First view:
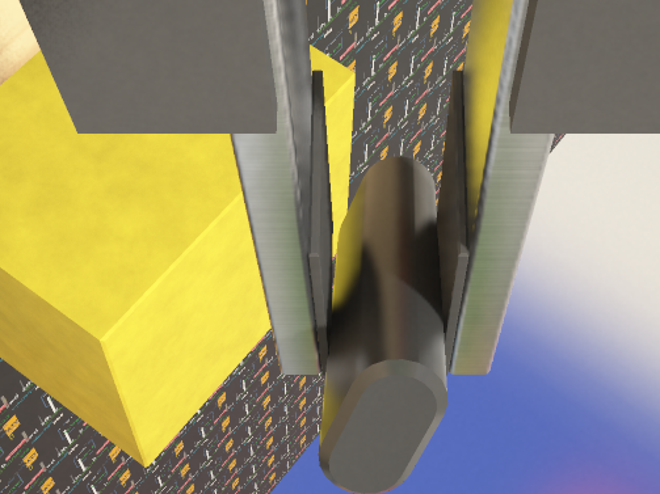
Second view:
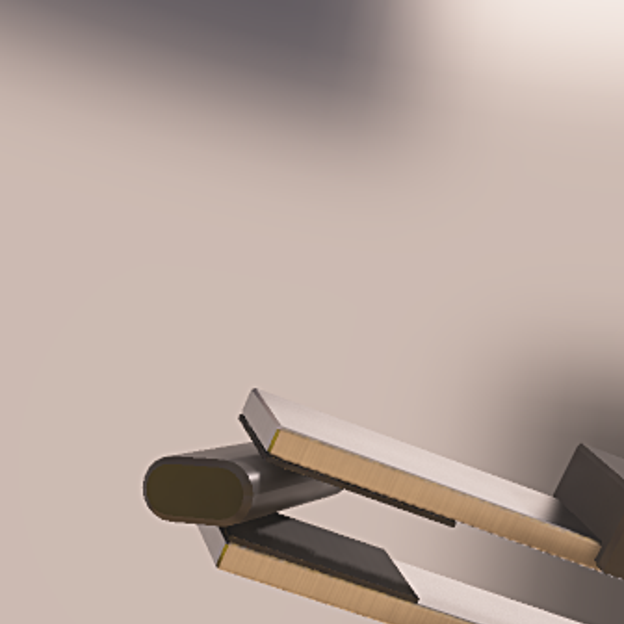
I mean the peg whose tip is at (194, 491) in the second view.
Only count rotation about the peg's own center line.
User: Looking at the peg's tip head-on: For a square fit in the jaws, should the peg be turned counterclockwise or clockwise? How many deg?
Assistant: clockwise, 23°
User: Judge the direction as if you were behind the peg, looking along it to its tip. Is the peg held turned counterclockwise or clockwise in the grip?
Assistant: clockwise
